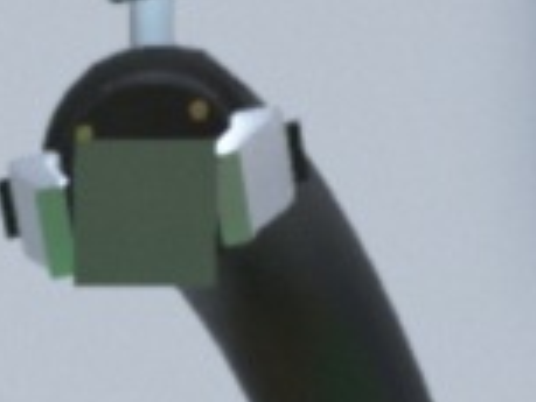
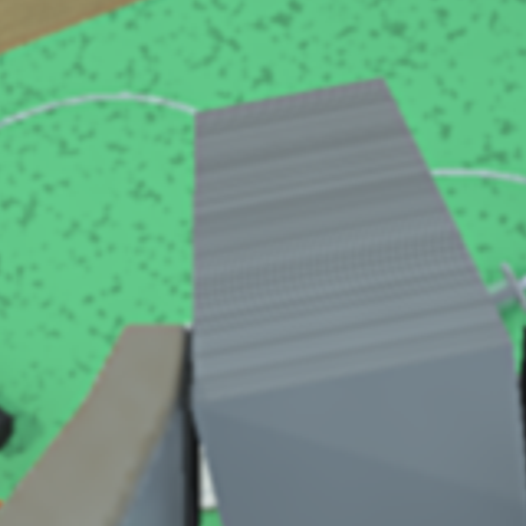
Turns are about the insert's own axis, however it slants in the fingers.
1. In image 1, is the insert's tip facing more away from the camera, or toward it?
toward

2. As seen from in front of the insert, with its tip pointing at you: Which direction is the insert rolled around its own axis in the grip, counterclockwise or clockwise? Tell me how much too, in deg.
clockwise, 11°

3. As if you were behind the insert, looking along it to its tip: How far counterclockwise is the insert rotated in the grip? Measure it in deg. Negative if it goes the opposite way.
11
